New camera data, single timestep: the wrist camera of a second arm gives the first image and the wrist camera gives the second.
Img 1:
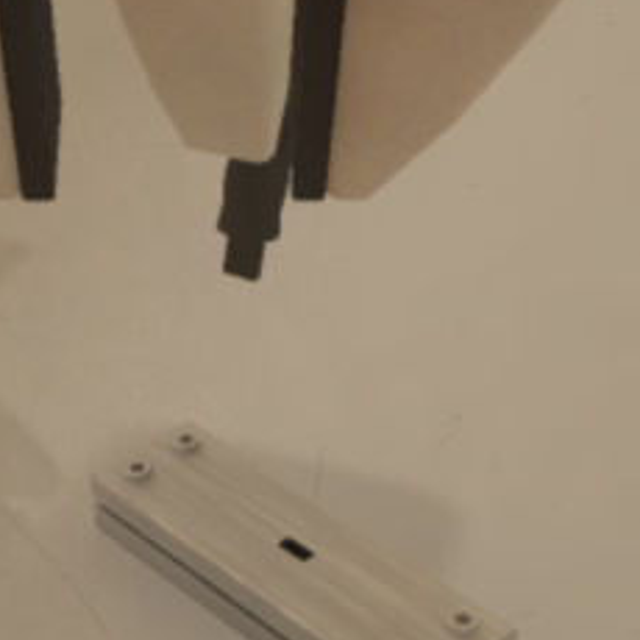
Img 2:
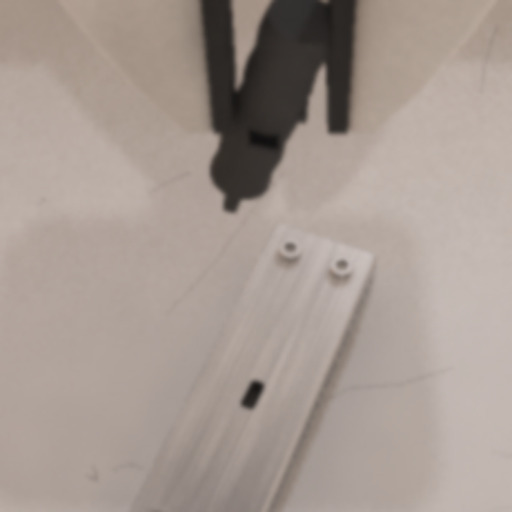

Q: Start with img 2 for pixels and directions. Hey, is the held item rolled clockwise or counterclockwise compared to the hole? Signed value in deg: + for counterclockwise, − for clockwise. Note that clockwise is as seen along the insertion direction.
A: 19
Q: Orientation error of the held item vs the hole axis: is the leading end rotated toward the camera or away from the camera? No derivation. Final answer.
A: Away
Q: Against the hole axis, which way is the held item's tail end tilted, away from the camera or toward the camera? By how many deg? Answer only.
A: Toward, 6°
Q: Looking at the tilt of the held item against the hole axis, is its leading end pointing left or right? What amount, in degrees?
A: Left, 14°
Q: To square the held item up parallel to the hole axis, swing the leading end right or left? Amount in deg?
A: Right, 14°
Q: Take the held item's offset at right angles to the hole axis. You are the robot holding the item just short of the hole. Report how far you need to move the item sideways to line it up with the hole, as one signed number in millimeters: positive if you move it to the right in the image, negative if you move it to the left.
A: +0.9 mm
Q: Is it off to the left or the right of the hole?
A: left
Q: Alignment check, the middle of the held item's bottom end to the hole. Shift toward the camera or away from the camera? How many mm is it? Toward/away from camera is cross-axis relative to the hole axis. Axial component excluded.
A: Toward, 7.0 mm
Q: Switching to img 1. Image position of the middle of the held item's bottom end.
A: [240, 275]
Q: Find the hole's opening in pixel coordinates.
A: [296, 549]
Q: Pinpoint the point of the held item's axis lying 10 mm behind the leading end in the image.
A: [252, 201]
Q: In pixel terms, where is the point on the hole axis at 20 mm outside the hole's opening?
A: [295, 438]
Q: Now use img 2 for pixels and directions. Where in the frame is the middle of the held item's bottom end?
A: [230, 197]
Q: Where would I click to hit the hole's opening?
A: [252, 394]
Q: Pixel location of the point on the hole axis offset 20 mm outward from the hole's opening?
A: [248, 337]
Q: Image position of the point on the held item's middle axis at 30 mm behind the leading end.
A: [289, 51]
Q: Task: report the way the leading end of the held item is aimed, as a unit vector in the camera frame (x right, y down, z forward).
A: [-0.26, 0.51, 0.82]
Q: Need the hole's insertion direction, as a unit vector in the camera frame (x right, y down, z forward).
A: [0.00, 0.59, 0.81]
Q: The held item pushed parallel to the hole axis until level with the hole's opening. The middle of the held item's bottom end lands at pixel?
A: [244, 358]
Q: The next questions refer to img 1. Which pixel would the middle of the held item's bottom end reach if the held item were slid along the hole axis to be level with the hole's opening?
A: [247, 543]
